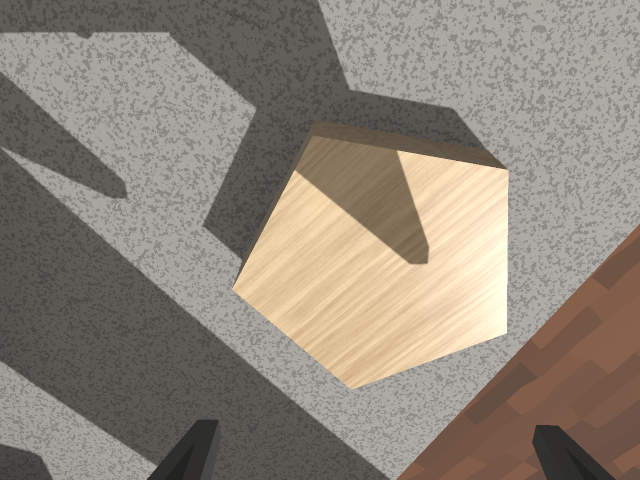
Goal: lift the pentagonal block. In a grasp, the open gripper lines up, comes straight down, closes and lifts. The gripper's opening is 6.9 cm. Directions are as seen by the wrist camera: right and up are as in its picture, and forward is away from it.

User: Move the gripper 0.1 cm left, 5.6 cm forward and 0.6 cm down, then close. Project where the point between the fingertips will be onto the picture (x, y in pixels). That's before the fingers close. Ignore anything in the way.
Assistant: (354, 386)

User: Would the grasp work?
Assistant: No.

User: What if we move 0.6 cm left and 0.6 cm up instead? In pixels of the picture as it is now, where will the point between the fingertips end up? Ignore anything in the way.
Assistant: (348, 404)

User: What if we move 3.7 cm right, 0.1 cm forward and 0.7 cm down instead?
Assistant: (541, 460)

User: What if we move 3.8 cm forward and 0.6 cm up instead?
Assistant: (361, 362)

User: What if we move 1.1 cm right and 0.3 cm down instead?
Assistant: (425, 443)

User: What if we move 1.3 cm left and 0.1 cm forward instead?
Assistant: (316, 430)
